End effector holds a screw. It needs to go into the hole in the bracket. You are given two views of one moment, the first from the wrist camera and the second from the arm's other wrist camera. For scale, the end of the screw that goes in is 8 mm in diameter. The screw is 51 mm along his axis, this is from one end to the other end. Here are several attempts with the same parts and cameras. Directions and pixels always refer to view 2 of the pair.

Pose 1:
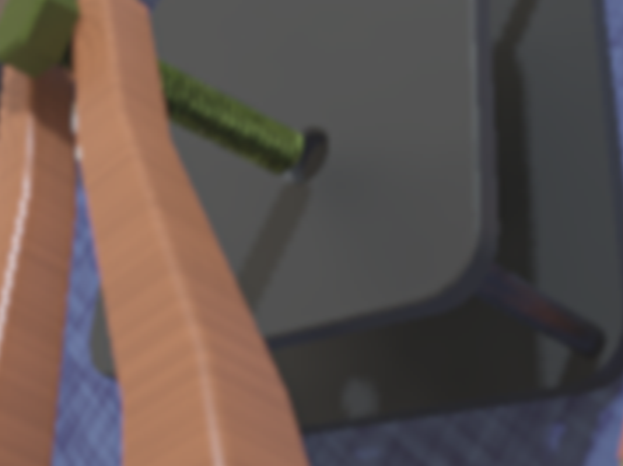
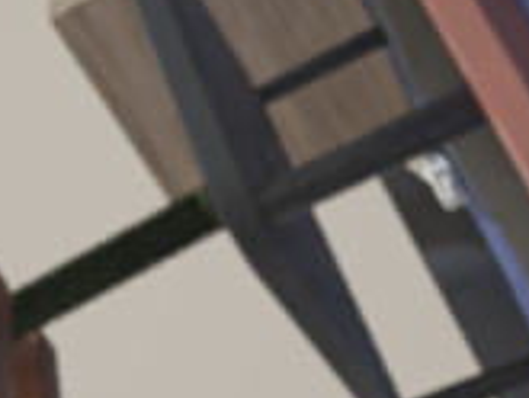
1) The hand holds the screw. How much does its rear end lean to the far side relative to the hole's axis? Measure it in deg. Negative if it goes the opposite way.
2
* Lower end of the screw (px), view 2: (215, 206)
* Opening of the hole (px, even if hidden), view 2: (242, 182)

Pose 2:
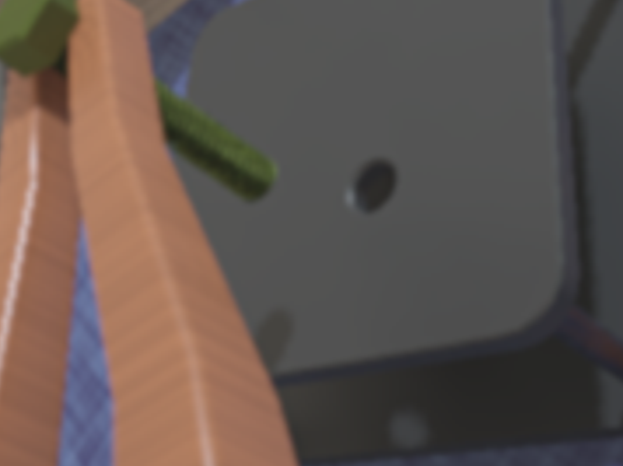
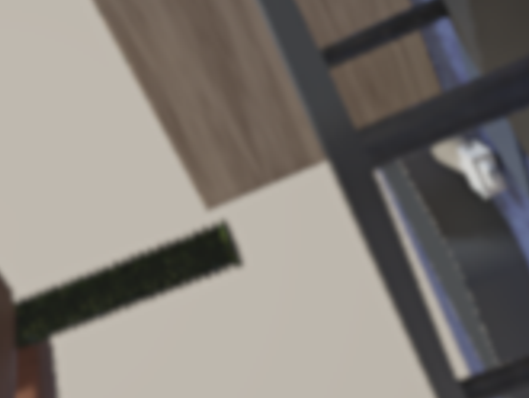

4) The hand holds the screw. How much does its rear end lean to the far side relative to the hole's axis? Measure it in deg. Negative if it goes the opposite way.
1
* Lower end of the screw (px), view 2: (233, 242)
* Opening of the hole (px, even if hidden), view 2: (317, 136)

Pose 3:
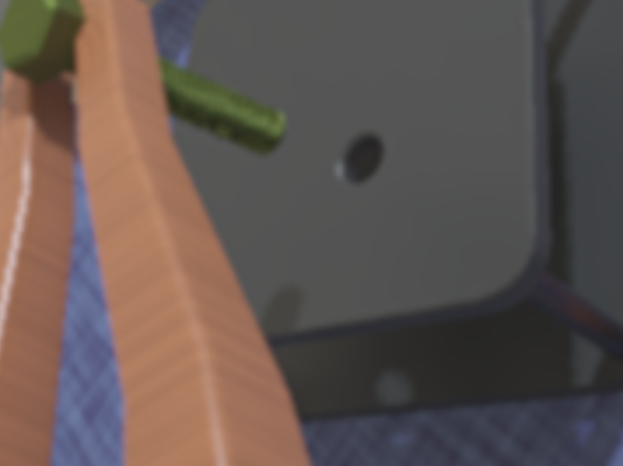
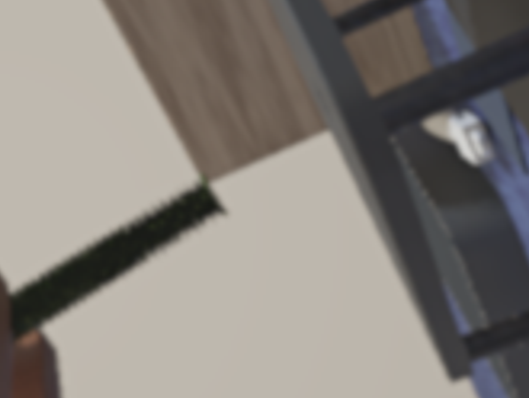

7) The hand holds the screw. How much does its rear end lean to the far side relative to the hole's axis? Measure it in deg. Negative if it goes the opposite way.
-6
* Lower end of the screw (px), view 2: (215, 193)
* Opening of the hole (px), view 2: (325, 107)
